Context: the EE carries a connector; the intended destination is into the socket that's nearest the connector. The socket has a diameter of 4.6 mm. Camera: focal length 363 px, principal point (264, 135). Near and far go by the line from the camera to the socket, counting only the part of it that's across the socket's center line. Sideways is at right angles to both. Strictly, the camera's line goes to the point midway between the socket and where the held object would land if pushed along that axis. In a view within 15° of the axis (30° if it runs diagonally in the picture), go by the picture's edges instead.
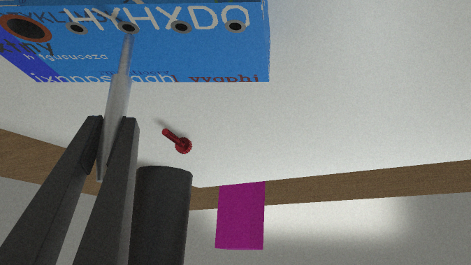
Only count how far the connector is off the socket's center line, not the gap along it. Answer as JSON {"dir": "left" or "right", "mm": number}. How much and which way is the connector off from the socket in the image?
{"dir": "right", "mm": 1.0}

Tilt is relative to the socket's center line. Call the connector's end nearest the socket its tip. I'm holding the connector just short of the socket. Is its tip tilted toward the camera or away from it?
Toward the camera.

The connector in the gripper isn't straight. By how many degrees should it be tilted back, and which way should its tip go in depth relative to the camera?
2°, tip away from the camera

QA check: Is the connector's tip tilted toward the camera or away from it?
The tip is tilted 2° toward the camera.
